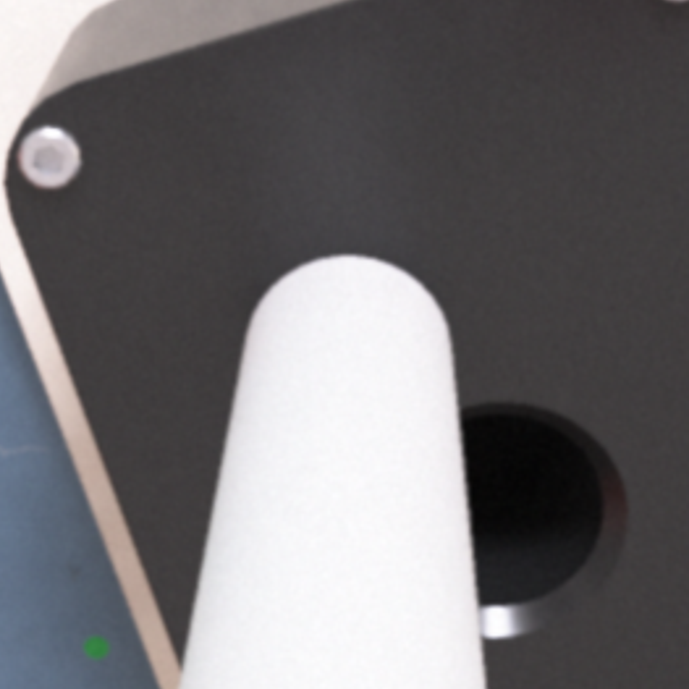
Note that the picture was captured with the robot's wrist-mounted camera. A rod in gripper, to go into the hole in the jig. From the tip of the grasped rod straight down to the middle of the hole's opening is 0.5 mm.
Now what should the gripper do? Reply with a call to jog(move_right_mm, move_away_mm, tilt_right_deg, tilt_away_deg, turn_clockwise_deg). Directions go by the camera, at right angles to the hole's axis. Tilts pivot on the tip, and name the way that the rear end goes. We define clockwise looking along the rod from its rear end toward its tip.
jog(11.8, 18.8, 2, 2, 0)

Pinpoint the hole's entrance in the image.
[498, 521]

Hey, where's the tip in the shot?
[347, 355]

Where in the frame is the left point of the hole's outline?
[390, 535]

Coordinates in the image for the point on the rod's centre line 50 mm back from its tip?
[336, 607]

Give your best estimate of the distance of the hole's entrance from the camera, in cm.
18.7 cm

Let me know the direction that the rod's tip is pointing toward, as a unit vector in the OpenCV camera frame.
[0.03, -0.34, 0.94]

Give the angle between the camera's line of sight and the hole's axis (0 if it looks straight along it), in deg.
27 degrees
